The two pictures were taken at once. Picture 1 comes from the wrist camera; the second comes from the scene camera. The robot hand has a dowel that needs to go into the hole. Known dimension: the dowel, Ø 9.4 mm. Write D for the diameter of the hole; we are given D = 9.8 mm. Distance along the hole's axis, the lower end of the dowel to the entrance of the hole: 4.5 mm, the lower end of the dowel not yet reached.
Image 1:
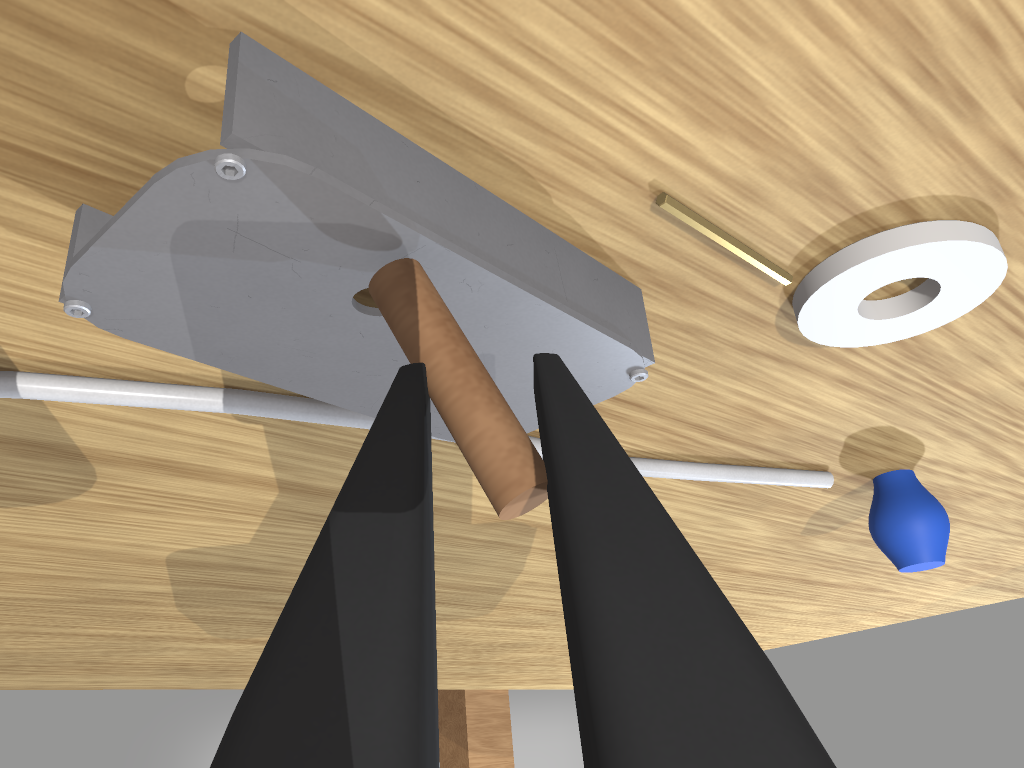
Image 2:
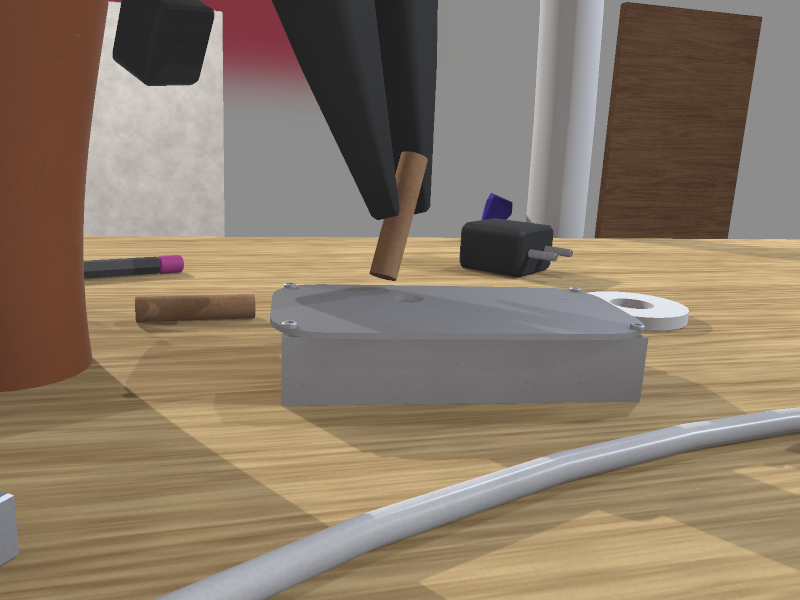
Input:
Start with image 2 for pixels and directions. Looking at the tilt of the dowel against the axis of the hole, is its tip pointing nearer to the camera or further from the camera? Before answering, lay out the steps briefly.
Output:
If it were straight, the dowel would be seen about 78° from end-on
It's seen about 99° from end-on
Its rear end leans 99 - 78 = 21° further from the camera, so its tip points nearer to the camera
So: Nearer
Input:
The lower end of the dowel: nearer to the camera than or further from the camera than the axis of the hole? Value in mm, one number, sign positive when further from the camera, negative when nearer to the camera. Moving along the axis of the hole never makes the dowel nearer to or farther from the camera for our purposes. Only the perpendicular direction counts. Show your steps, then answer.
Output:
Image 2: tip at [382, 276], hole at [408, 298]
Image 1: tip at [395, 279], hole at [379, 301]
Let g be the gap along the axis, d the offset away from image 2's camera, and s the offset to the right in image 2
s ≈ -8.7 mm
In image 2 it looks 6.9 mm out along the axis: 0.97 g + 0.23 d = 6.9
In image 1 it looks 2.6 mm across the axis (right is positive): 0.75 d + 0.66 s = 2.6
Solving: g = 4.5 mm, d = 11.1 mm
So: 11.1
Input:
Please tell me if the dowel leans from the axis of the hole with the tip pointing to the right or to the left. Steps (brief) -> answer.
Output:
Tip at [382, 276]
30 mm back along its center line: [405, 192]
If it were straight, that would be at [386, 186]
The difference has a component of 18.3 px to the right
At about 3.0 px/mm, that's 18.3 / 3.0 = 6.1 mm
Its rear end leans asin(6.1 / 30) = 12° that way, so its tip points to the left
So: Left
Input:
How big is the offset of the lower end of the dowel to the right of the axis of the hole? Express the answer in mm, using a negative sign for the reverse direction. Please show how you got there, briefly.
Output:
Tip at [382, 276], hole at [408, 298]
Gap along the axis ≈ 4.5 mm
Pushed straight in, it lands at [382, 289]
Its miss has a component of 26.4 px to the left
Scale that way ≈ 3.03 px/mm
Offset = 26.4 / 3.03 = 8.7 mm
So: -8.7
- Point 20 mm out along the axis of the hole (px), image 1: [381, 403]
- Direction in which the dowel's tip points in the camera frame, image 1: [-0.49, -0.77, 0.42]
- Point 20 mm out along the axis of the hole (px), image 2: [411, 237]
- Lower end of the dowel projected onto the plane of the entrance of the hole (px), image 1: [394, 256]
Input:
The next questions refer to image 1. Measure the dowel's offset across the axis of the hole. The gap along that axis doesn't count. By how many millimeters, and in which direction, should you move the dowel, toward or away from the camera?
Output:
13.8 mm away from the camera
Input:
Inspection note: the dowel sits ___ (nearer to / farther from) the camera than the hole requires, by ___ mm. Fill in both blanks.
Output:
Nearer to, 13.8 mm
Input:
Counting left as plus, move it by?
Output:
2.7 mm
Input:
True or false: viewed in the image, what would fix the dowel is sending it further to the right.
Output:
False
